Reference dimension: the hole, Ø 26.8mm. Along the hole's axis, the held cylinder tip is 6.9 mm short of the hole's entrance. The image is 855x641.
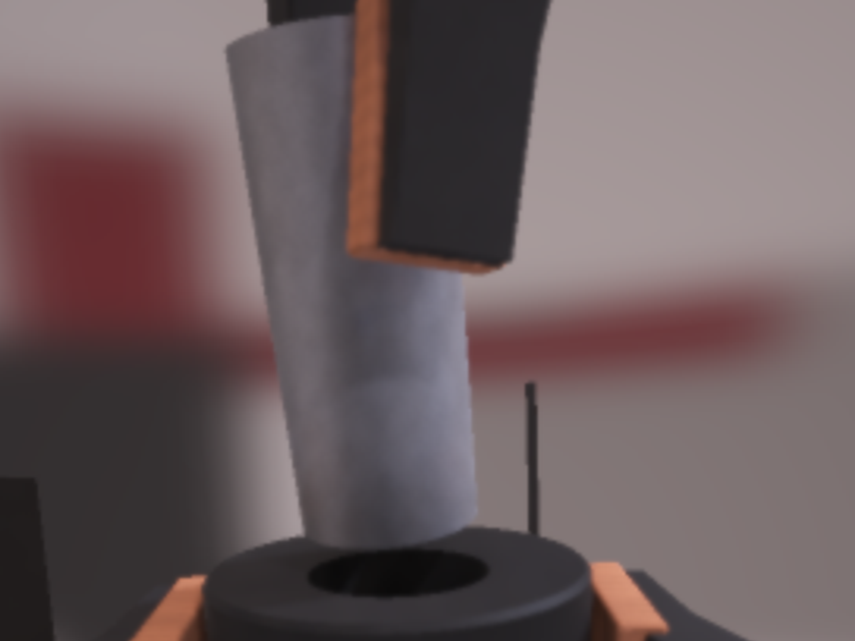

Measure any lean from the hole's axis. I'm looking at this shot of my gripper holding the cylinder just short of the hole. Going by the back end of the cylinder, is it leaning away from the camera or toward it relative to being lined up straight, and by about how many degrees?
Toward the camera, 6.3°
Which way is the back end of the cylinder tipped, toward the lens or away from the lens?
Toward the lens
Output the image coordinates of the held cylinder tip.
(389, 517)
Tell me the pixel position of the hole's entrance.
(398, 570)
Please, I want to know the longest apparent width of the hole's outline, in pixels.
184 px
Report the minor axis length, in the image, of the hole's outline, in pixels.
48 px
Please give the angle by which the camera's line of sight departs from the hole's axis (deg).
74.9°
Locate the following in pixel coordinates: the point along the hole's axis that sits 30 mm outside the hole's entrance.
(388, 354)
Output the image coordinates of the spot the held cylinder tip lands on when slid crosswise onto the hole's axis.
(396, 524)
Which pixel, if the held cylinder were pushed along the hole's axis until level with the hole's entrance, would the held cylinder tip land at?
(391, 562)
